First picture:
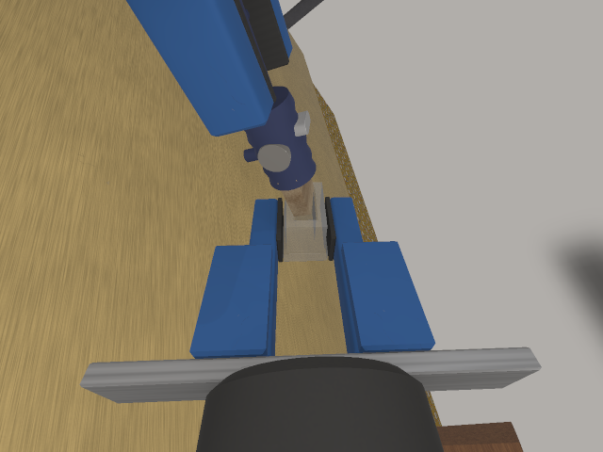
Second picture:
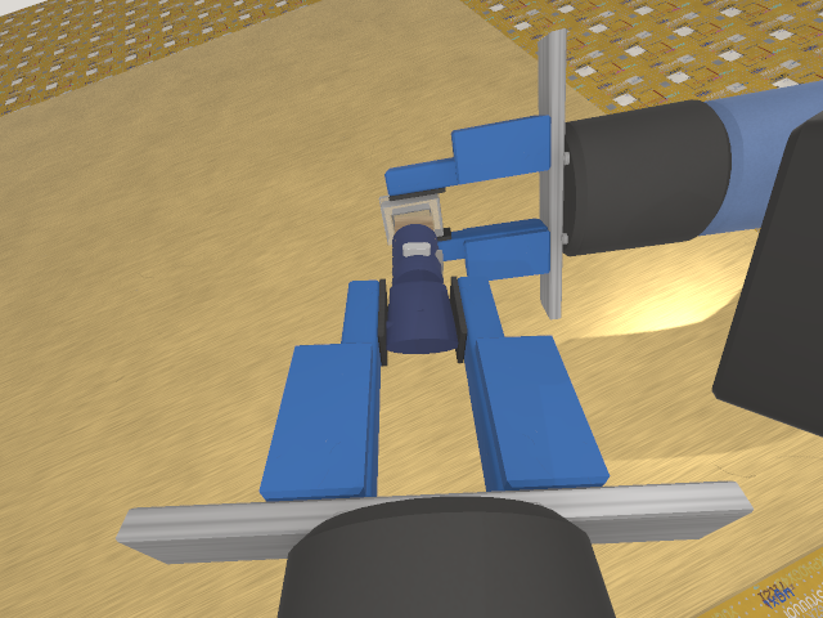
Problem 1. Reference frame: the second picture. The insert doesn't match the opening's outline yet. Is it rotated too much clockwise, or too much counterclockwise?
It's rotated too much clockwise.
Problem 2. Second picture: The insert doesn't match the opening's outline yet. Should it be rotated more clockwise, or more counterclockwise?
It should be rotated more counterclockwise.
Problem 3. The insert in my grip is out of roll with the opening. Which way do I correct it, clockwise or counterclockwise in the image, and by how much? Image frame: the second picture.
Counterclockwise, by 8.0°.
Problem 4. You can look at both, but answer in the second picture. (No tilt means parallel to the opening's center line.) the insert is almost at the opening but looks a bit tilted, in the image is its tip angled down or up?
its tip is angled up.
